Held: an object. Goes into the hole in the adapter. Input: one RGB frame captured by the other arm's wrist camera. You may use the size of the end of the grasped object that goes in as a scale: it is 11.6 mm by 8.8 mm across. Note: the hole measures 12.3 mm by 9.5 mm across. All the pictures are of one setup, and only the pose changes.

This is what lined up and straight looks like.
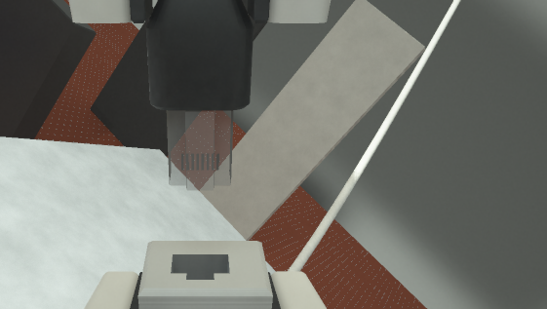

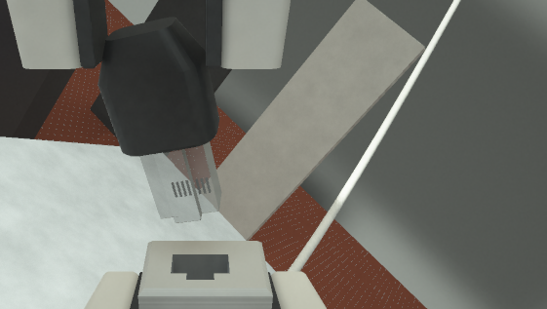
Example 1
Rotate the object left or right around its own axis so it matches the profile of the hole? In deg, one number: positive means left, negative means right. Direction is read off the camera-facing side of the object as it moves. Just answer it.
-7
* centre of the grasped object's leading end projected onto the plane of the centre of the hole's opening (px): [192, 268]

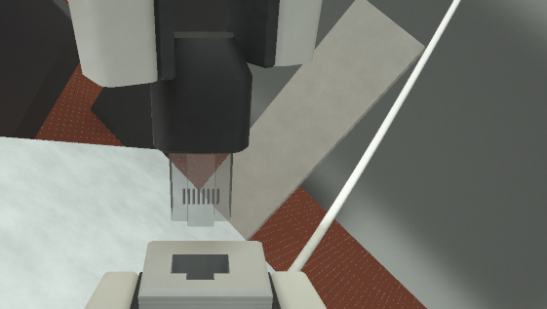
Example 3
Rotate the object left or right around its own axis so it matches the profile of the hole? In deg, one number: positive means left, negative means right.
0
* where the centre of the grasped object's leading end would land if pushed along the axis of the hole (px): [201, 264]

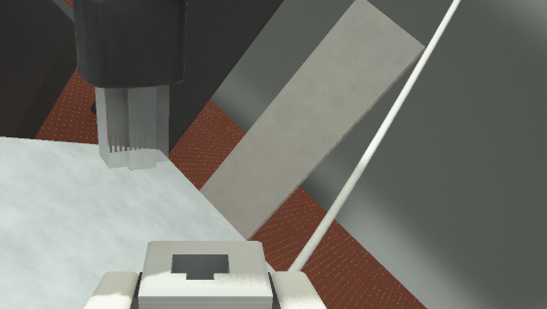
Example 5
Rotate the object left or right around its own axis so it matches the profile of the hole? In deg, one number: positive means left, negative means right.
26
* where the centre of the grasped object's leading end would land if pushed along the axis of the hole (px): [141, 260]

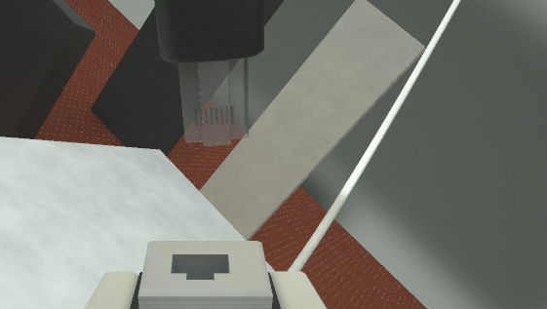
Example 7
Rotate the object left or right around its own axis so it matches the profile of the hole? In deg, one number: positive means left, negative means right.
2
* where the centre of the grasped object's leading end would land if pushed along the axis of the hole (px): [213, 258]

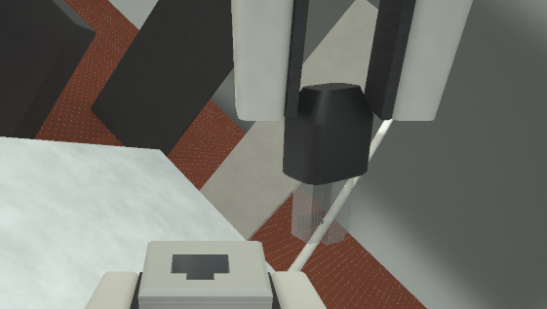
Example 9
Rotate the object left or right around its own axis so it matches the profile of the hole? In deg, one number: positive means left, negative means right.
28
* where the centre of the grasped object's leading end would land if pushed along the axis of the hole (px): [319, 236]
